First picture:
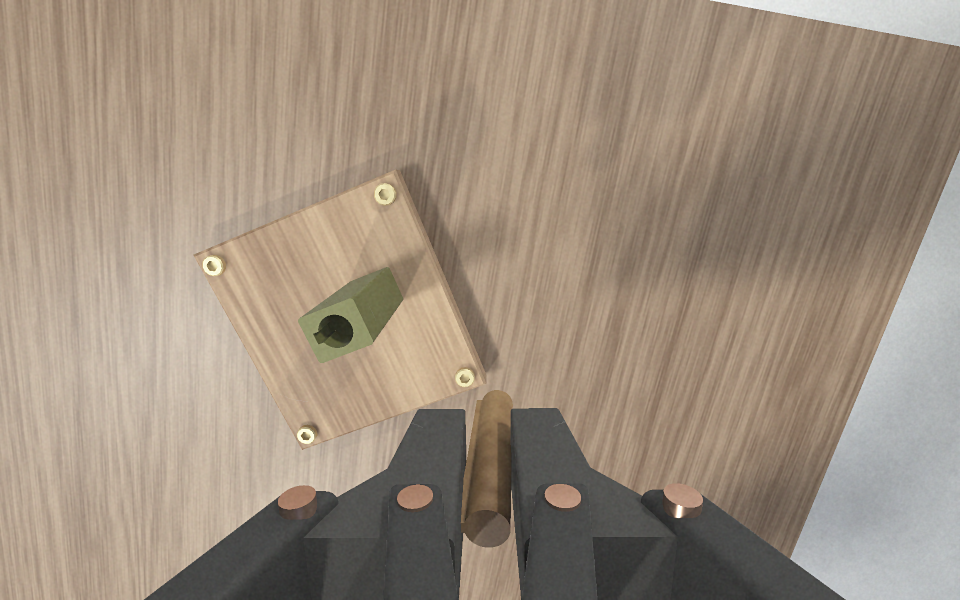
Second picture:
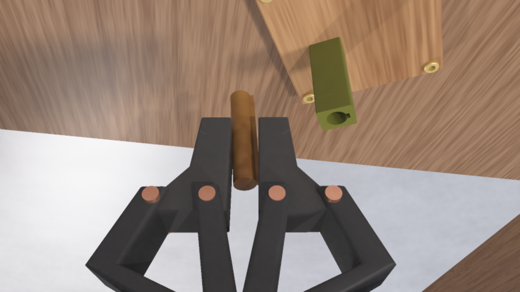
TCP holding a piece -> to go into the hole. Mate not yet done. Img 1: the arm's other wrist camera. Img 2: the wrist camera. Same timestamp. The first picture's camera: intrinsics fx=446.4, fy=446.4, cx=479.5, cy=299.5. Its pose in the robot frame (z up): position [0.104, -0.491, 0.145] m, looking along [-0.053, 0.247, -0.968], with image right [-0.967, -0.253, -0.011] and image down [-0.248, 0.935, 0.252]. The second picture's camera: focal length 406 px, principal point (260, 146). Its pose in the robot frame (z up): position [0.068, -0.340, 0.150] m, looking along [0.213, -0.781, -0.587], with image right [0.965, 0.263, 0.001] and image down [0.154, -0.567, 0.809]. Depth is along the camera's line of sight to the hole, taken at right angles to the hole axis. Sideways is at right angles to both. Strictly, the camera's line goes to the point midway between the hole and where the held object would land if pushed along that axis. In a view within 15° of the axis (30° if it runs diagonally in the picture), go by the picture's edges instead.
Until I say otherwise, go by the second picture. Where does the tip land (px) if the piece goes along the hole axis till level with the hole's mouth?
(240, 89)

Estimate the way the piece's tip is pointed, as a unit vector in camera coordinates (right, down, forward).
[-0.07, -0.78, 0.62]

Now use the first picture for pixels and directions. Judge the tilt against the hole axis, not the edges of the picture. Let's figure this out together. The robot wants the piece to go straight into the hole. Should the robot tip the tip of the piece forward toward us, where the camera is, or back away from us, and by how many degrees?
Back away from us, 4 degrees.

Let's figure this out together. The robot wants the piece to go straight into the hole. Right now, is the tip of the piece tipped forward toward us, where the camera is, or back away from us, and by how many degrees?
Forward toward us, 4 degrees.

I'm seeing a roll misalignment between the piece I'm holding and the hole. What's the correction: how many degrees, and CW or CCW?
21° CCW

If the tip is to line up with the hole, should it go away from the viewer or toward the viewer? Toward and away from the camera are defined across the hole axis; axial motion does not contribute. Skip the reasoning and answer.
toward

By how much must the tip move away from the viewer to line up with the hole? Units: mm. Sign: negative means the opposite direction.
-1.6

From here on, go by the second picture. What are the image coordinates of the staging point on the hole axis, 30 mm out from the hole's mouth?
(346, 184)

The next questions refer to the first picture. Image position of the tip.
(497, 403)

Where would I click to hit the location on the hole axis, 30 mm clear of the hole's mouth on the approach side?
(276, 389)

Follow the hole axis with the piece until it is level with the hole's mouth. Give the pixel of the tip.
(496, 395)

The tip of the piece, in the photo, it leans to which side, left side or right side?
right

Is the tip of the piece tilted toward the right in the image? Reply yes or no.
yes

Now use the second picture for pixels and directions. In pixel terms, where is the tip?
(240, 97)

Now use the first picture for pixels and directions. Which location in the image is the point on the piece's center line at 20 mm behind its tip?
(492, 459)

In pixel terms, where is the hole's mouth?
(335, 331)

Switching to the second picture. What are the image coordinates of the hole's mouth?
(336, 118)

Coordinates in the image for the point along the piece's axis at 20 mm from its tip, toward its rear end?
(242, 141)
